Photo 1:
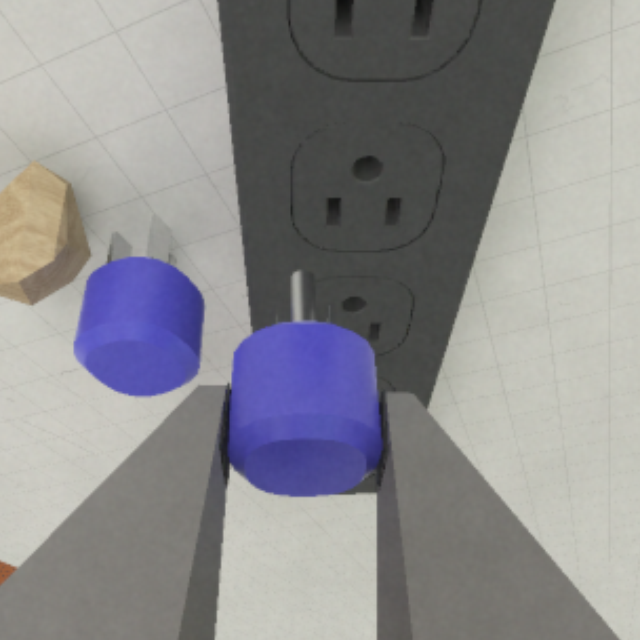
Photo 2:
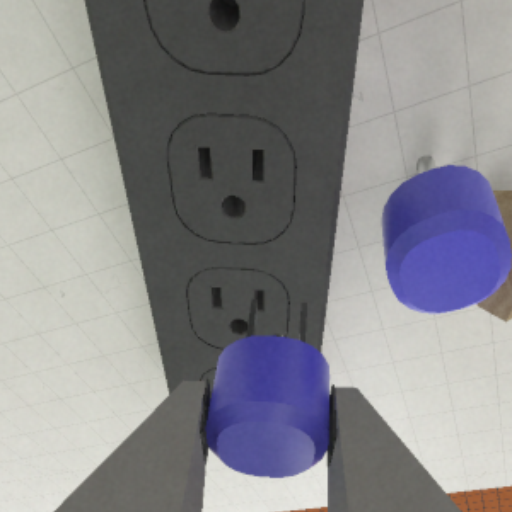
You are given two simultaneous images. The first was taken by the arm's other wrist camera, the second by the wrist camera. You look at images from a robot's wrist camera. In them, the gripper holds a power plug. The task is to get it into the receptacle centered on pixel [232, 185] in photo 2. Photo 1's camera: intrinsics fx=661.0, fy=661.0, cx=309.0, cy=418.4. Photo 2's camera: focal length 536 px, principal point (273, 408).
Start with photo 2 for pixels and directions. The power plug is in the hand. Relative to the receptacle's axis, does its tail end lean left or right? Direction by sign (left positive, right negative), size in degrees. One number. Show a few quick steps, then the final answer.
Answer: Tip at (278, 323)
30 mm back along its center line: (269, 413)
If it were straight, that would be at (269, 411)
The difference has a component of 0.2 px right
At about 4.3 px/mm, that's 0.2 / 4.3 = 0.0 mm
Its tail end leans asin(0.0 / 30) = 0° that way
So: 0

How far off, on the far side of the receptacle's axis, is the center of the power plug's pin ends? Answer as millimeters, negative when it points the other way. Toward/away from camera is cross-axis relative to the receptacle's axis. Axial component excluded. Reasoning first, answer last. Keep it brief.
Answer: Photo 2: tip at (278, 323), receptacle at (232, 185)
Photo 1: tip at (302, 296), receptacle at (352, 320)
Let g be the gap along the axis, d the offset away from photo 2's camera, and s the offset to the right in photo 2
s ≈ 17.0 mm
In photo 2 it looks 29.7 mm out along the axis: 0.5 g + 0.86 d - 0.1 s = 29.7
In photo 1 it looks -5.7 mm out along the axis: 0.78 g - 0.61 d - 0.15 s = -5.7
Solving: g = 16.9 mm, d = 26.7 mm
So: +26.7

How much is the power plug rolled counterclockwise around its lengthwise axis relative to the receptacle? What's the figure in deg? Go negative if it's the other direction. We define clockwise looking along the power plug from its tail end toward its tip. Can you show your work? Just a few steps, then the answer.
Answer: Across its tip, its midline runs from (251, 321) to (305, 325)
Matched to the receptacle, that would run from (251, 322) to (305, 325)
So it's rolled about 1° clockwise
So: -1

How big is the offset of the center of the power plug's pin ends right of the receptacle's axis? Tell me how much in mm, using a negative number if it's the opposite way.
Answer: +17.0
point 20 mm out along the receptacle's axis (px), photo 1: (356, 384)
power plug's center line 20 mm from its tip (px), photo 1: (303, 374)
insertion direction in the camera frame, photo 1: [-0.02, -0.86, 0.51]
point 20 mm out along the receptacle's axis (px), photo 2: (221, 232)
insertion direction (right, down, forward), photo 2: [0.07, -0.78, 0.62]
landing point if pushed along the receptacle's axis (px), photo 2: (282, 283)
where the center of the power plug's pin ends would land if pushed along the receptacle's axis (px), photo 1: (301, 238)

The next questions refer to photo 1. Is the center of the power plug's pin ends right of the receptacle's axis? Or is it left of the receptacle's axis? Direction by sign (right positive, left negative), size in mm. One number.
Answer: -11.2

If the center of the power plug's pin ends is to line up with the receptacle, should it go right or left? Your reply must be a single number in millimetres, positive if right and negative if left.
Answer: +11.2

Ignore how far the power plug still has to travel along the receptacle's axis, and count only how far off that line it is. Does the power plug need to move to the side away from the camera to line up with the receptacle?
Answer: Yes
